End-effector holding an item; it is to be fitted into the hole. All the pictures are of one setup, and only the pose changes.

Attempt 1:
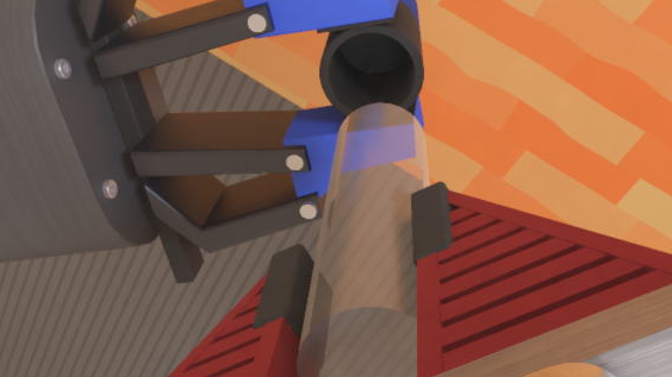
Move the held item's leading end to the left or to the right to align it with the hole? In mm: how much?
left, 3 mm
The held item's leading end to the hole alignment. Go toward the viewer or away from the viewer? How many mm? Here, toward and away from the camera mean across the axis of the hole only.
toward, 6 mm
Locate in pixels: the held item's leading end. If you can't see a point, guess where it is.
(381, 142)

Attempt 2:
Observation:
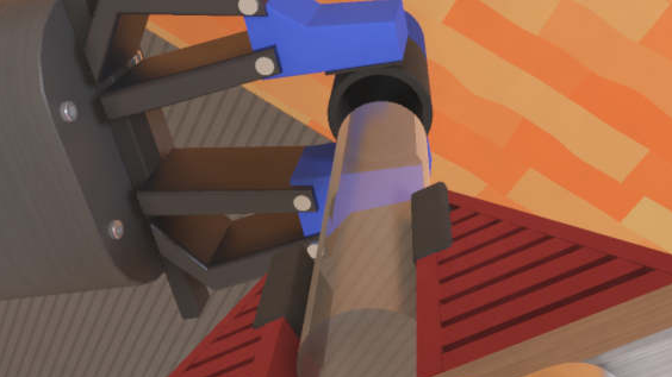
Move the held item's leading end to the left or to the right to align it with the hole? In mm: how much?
left, 1 mm
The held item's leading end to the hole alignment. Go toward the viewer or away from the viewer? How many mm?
away, 3 mm
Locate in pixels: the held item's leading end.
(382, 141)

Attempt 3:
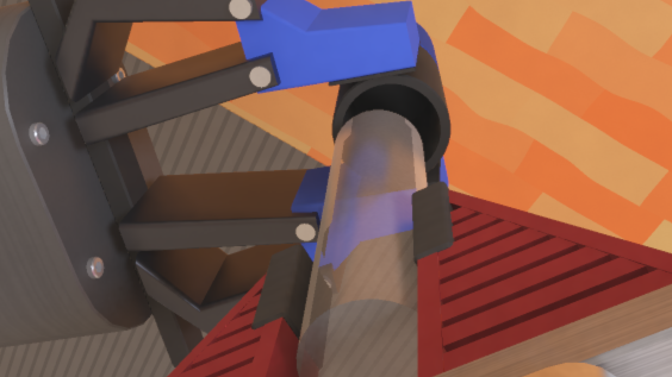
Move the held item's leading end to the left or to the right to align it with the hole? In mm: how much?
right, 3 mm
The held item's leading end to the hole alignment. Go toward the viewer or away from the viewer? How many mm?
toward, 4 mm
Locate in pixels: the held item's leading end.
(378, 150)

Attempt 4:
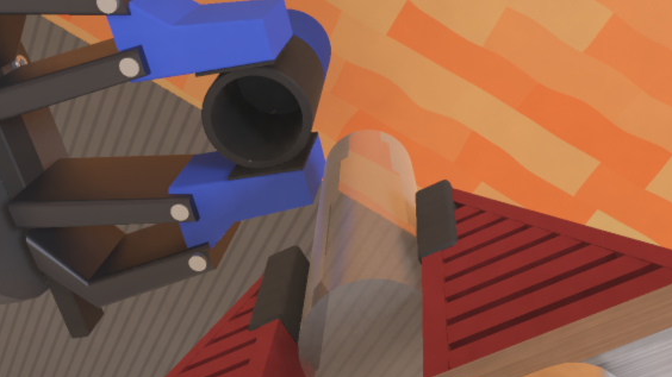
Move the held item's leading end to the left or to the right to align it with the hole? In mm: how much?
left, 28 mm
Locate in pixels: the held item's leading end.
(368, 170)

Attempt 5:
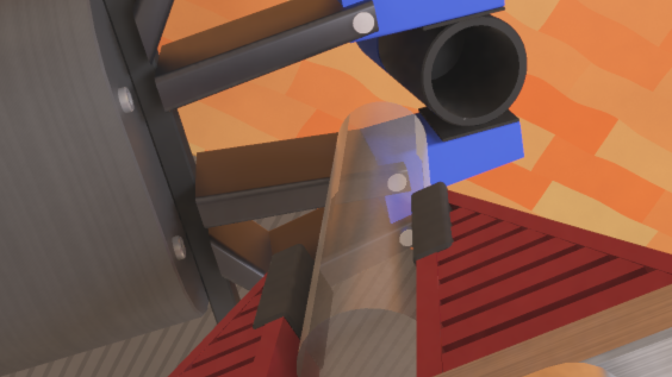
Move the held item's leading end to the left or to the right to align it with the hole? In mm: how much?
right, 24 mm
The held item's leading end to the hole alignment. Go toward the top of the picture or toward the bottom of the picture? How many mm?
up, 13 mm
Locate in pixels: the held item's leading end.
(382, 141)

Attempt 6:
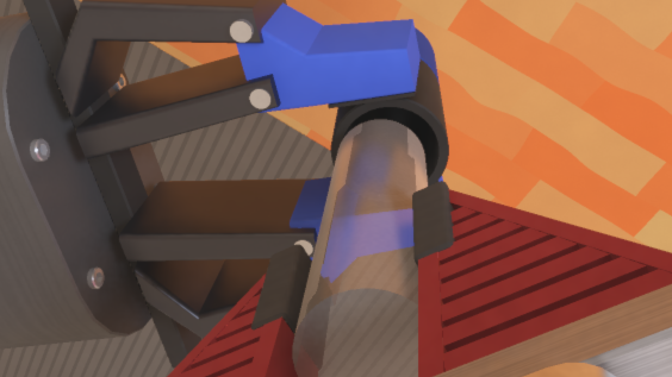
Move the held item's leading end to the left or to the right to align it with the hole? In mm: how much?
right, 2 mm
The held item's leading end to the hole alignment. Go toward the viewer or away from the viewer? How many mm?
toward, 1 mm
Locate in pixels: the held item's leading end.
(381, 159)

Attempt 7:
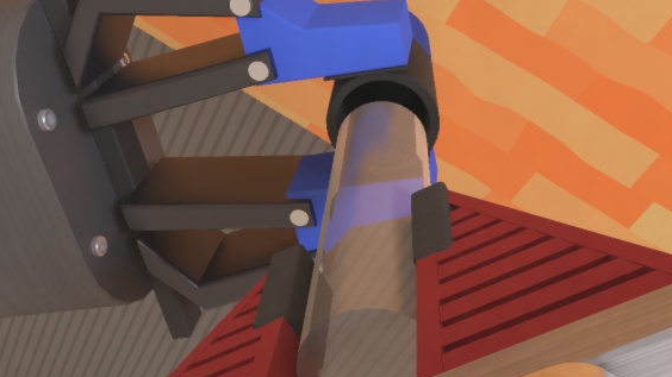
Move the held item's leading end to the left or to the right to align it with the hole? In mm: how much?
0 mm
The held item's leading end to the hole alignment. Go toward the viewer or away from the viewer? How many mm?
0 mm
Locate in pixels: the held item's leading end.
(382, 141)

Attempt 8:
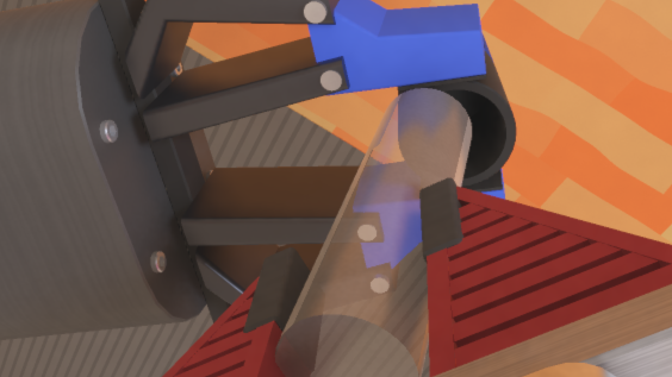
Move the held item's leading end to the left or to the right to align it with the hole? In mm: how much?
right, 6 mm
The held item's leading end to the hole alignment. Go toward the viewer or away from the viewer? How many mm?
away, 4 mm
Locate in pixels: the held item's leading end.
(427, 127)
